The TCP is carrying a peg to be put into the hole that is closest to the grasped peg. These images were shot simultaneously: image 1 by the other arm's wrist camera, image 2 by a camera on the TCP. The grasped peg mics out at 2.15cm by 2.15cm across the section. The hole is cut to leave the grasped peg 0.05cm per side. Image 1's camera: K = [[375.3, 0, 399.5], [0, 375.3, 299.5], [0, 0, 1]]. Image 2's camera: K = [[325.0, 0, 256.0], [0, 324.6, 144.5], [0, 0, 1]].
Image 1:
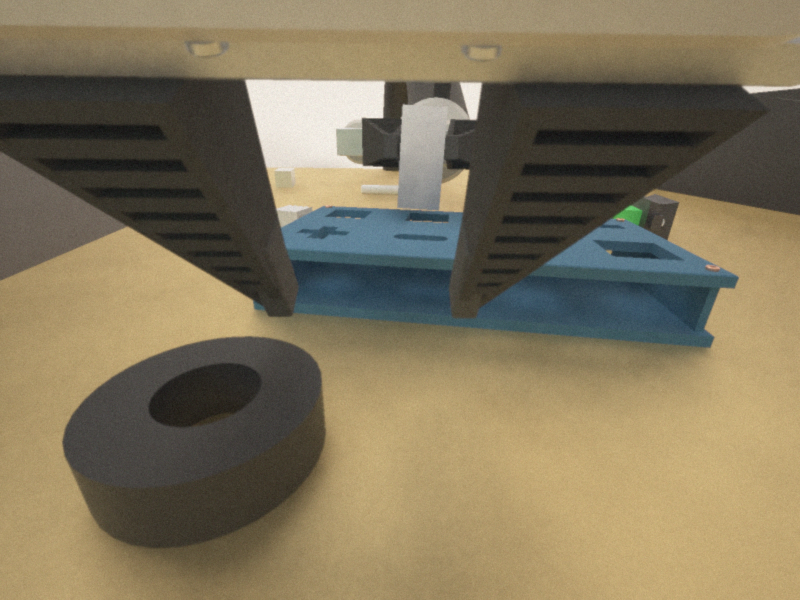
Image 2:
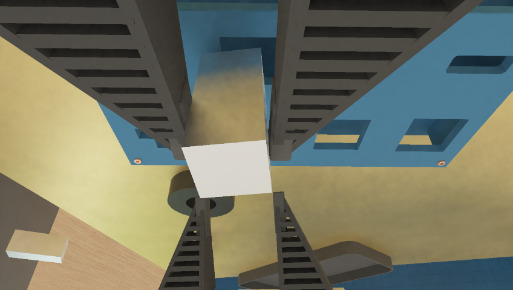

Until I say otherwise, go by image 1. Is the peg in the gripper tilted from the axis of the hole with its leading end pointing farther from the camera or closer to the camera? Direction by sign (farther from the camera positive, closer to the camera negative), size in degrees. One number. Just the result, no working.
-9
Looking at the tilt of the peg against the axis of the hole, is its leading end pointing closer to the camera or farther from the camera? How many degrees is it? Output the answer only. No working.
Closer, 9°
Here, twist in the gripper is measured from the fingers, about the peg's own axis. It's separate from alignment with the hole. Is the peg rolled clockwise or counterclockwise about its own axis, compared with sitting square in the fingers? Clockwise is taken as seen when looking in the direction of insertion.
Counterclockwise
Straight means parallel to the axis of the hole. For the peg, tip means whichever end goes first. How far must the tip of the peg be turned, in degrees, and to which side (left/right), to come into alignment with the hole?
2 degrees, right
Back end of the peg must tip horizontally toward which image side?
Left
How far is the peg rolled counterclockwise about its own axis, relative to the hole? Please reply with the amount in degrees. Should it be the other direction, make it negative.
7
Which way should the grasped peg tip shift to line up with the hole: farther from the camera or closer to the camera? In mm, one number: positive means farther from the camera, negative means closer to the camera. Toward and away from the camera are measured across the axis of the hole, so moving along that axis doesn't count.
2.1
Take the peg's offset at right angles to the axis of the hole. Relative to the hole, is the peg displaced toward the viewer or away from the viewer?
Toward the viewer
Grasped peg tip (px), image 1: [417, 208]
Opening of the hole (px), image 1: [428, 217]
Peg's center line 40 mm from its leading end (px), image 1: [423, 128]
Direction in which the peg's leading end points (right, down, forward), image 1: [-0.06, 0.96, 0.26]
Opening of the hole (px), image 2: [250, 62]
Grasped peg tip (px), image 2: [235, 76]
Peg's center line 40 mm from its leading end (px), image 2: [231, 151]
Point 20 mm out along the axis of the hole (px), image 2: [249, 100]
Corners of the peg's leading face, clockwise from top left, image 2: [201, 53], [260, 47], [265, 96], [212, 101]
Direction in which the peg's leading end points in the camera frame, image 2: [-0.02, -0.70, 0.72]
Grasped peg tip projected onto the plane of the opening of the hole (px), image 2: [235, 67]
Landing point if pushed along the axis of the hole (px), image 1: [417, 218]
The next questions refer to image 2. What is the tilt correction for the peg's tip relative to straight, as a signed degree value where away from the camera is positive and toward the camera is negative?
-9°
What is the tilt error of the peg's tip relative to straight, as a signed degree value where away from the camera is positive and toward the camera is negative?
+9°
